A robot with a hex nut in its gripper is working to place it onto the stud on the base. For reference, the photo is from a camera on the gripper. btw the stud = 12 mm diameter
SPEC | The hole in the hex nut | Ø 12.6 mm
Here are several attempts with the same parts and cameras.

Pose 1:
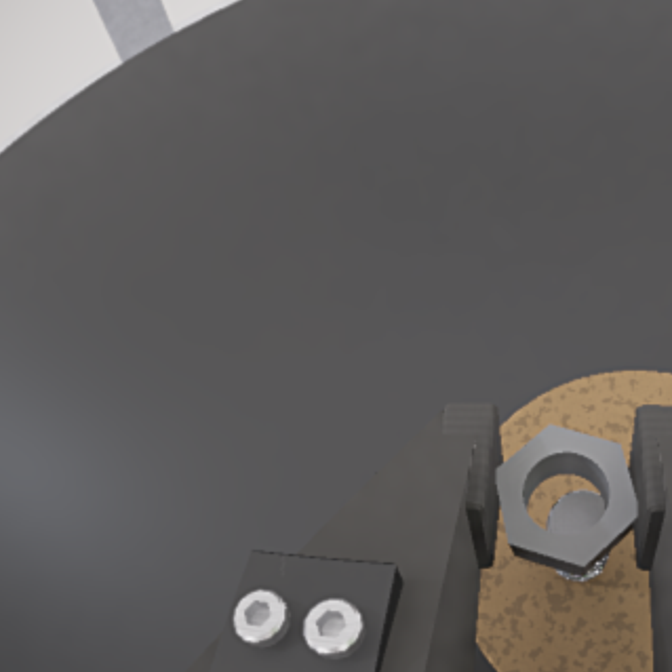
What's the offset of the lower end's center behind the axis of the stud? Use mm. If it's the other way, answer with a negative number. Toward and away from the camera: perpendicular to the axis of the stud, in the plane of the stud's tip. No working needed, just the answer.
1
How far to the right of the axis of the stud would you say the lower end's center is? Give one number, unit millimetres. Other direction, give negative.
-3
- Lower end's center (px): (566, 511)
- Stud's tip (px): (582, 522)

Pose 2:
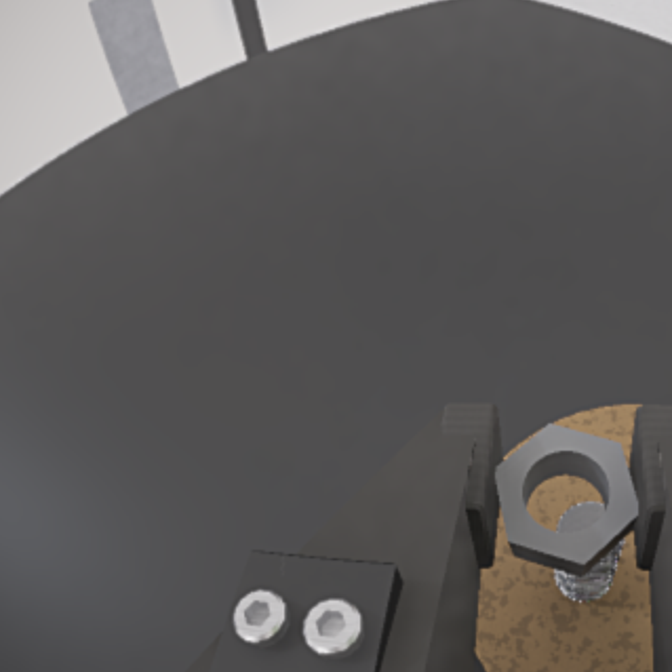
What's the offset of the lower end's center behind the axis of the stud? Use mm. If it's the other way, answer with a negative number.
1
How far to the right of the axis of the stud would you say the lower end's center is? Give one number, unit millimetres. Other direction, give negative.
-4
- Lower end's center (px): (565, 511)
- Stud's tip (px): (591, 531)

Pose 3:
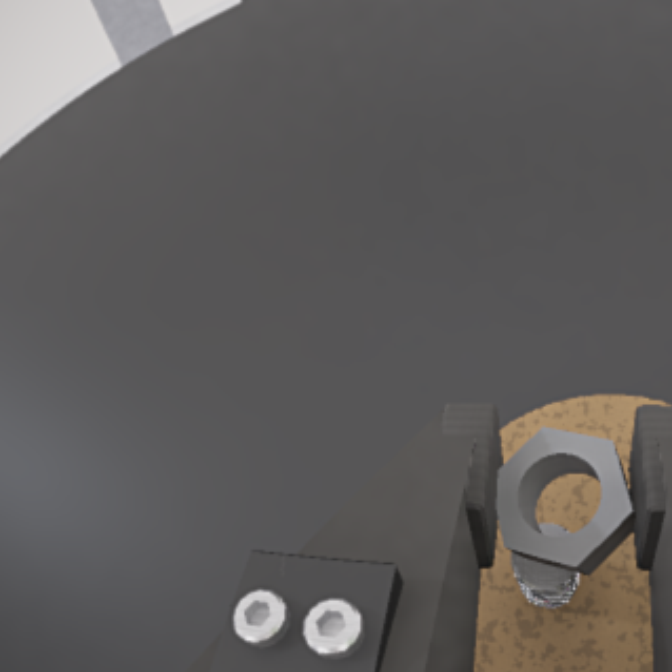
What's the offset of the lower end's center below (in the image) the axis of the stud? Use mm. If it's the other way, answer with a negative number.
-7
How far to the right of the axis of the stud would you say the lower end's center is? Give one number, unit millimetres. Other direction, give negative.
5
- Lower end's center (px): (573, 510)
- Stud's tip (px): (546, 555)

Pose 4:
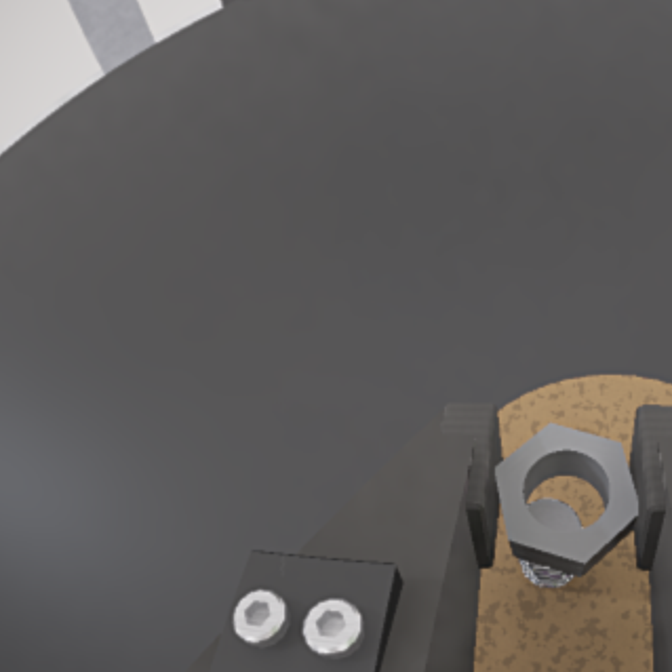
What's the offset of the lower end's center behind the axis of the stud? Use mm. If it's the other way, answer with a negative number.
2
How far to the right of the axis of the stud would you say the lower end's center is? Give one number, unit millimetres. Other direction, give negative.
3
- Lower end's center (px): (565, 512)
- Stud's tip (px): (547, 530)

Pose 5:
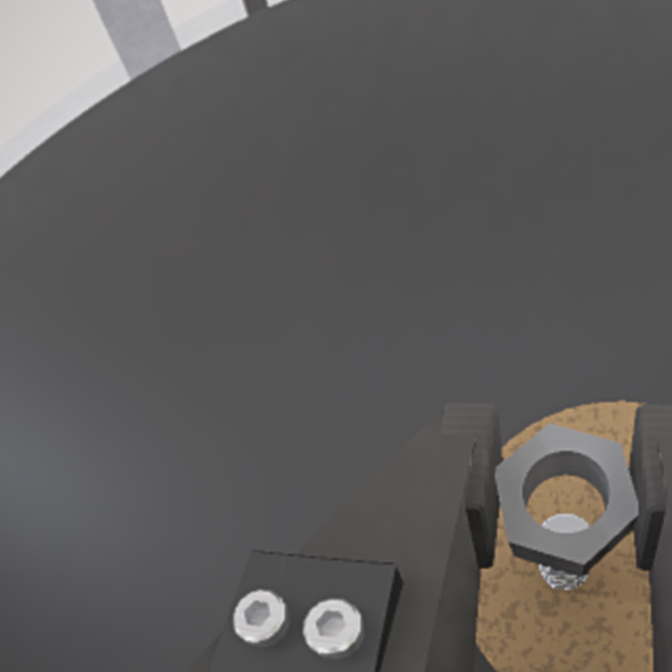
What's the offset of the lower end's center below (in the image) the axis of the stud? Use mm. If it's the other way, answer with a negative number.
0
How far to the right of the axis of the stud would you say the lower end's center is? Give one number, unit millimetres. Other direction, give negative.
0
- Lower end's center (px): (565, 511)
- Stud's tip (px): (565, 541)

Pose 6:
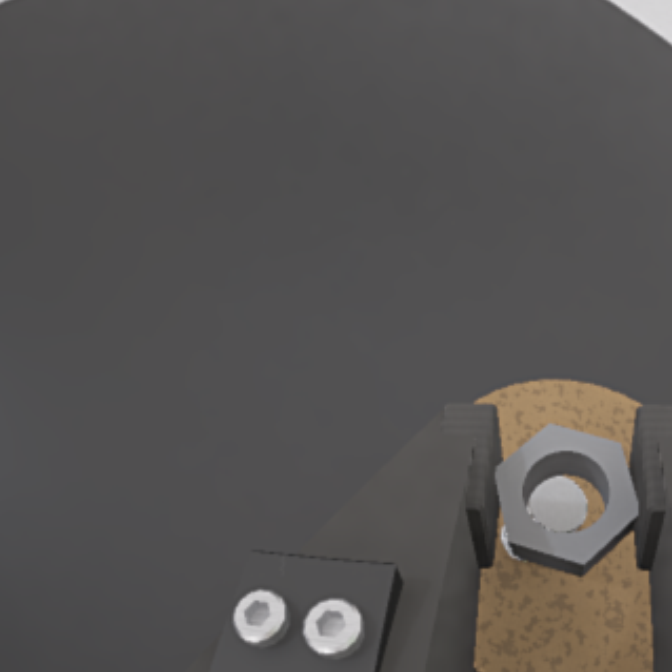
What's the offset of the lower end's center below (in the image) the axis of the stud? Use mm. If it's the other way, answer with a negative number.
6
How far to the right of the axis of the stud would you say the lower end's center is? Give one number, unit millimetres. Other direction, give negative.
-3
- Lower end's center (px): (565, 511)
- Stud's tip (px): (558, 503)

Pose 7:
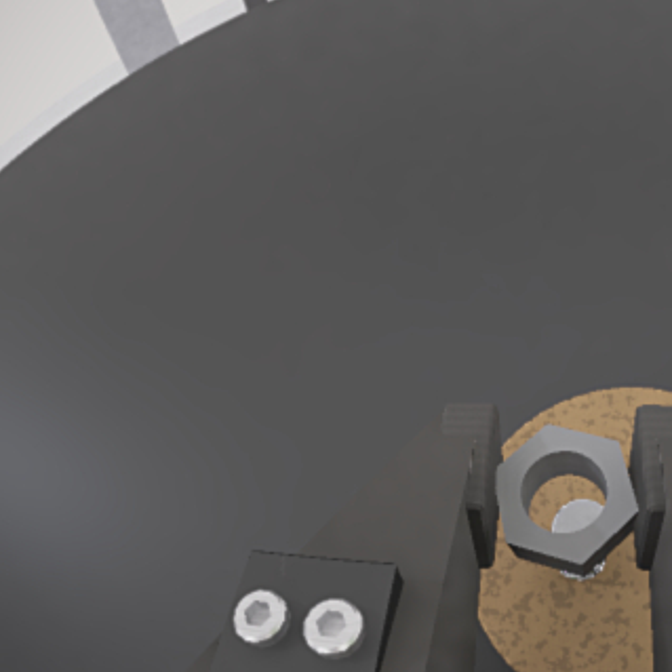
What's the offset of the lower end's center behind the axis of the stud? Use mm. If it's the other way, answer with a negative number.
-2
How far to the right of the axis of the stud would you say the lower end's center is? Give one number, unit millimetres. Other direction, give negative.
-3
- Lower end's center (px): (568, 511)
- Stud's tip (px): (583, 527)

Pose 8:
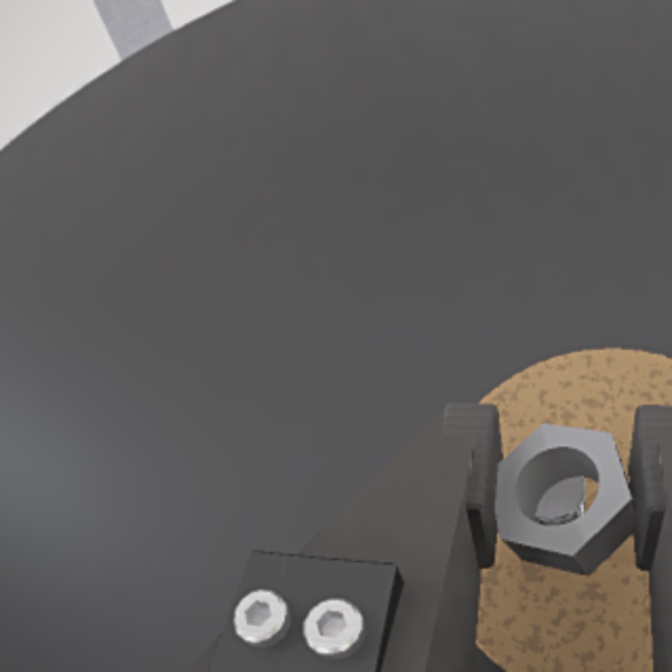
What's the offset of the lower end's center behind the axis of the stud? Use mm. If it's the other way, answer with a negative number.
-6
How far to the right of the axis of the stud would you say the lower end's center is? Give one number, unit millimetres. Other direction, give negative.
4
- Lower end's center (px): (573, 512)
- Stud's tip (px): (551, 486)
